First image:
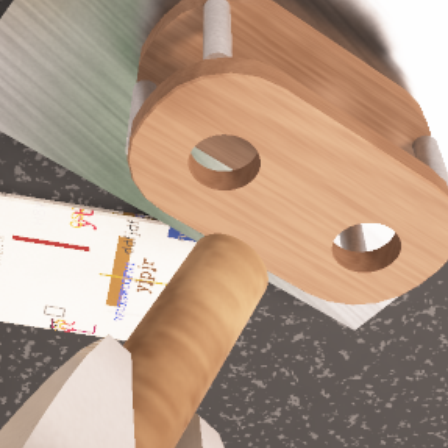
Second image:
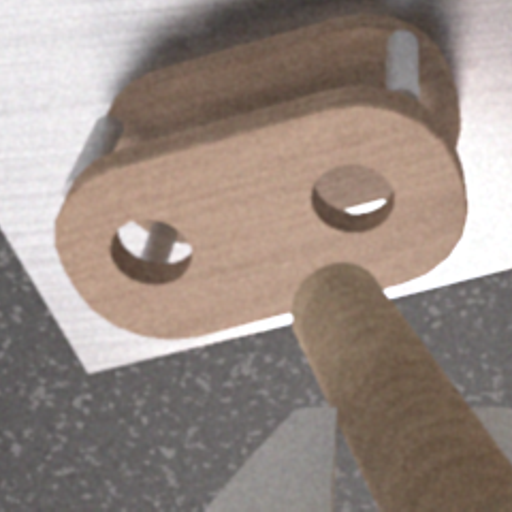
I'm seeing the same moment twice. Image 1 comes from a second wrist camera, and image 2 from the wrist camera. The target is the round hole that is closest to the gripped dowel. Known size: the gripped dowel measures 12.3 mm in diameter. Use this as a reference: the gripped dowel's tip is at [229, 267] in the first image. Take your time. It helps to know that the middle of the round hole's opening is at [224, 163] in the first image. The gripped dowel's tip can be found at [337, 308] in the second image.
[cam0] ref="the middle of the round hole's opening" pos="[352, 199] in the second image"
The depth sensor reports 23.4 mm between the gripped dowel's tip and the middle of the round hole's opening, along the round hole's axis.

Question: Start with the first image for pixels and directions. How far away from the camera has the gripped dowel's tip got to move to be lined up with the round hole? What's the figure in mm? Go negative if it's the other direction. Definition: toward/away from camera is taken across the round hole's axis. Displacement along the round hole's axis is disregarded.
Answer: -1

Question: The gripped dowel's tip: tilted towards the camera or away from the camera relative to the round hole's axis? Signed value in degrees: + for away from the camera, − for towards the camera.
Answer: 5

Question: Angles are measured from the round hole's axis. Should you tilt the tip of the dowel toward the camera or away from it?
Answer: toward

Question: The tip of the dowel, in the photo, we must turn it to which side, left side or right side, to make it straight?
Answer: left

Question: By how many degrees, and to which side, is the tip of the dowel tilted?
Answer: 24° to the right

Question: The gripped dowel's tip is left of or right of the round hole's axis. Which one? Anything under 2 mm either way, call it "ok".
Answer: ok

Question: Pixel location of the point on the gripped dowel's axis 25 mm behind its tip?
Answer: [151, 388]

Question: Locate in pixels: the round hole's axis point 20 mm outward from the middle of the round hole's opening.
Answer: [226, 247]

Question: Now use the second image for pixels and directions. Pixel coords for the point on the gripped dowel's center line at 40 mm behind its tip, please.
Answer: [439, 479]

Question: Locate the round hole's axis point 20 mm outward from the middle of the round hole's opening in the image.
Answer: [345, 290]

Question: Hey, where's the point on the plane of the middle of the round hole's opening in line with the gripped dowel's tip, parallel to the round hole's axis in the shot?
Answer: [346, 199]

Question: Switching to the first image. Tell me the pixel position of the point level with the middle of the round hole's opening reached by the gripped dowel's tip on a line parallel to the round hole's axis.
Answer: [227, 166]

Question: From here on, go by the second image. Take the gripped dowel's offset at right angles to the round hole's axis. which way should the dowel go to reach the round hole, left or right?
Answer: right

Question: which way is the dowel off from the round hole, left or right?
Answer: left
